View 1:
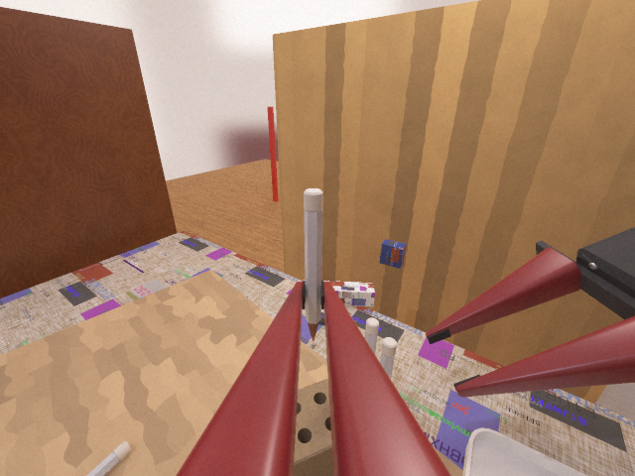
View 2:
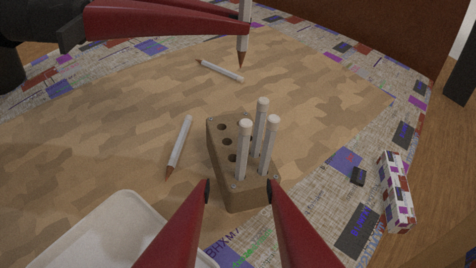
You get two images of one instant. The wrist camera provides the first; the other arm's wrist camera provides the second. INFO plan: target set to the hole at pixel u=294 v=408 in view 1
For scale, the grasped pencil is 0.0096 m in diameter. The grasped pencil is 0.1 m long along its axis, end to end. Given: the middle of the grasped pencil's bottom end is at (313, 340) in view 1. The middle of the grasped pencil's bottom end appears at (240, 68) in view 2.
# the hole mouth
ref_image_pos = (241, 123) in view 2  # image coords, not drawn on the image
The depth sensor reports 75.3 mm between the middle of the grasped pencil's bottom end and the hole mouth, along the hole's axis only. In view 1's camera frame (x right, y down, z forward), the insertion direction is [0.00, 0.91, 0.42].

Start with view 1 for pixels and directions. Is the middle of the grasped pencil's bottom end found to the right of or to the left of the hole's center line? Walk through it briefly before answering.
Leading end at (313, 340), hole at (294, 408)
Gap along the axis ≈ 75.3 mm
Pushed straight in, it lands at (313, 414)
Its miss has a component of 18.3 px right
Scale that way ≈ 1.31 px/mm
Offset = 18.3 / 1.31 = 14.0 mm
So: right
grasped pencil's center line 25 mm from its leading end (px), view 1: (313, 309)
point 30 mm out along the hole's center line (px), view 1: (293, 381)
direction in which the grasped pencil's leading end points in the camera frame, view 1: [0.00, 0.91, 0.42]
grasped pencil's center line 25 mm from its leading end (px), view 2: (242, 41)
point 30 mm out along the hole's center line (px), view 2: (243, 101)
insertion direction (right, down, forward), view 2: [-0.06, 0.70, 0.71]
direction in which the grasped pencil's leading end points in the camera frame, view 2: [-0.06, 0.70, 0.71]
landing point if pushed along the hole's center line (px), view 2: (235, 132)
